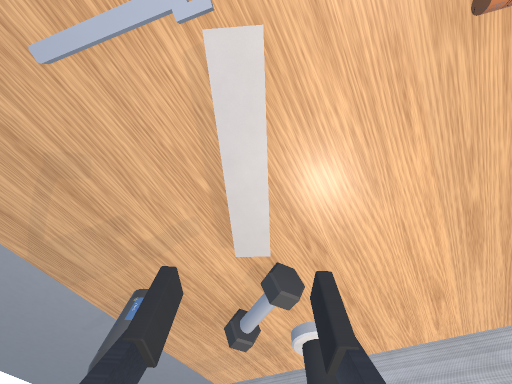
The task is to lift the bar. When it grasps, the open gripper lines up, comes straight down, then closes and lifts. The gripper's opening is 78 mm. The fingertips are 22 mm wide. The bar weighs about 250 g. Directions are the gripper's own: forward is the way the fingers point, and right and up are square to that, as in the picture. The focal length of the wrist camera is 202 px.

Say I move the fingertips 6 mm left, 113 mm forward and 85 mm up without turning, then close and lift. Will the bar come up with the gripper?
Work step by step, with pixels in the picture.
Open fingertips: (203, 105) and (292, 106)
Their height above the table: 17 mm
Way in: clear.
The fingers overlap it by 12 mm from their tips.
Width at the pads: 43 mm
Once gripped, the pads press on it head-on.
Weight: about 250 g
Center of mass: (246, 167), 60 mm horizontally from the middle of where it's gripped
The pads can hold that.
Answer: Yes
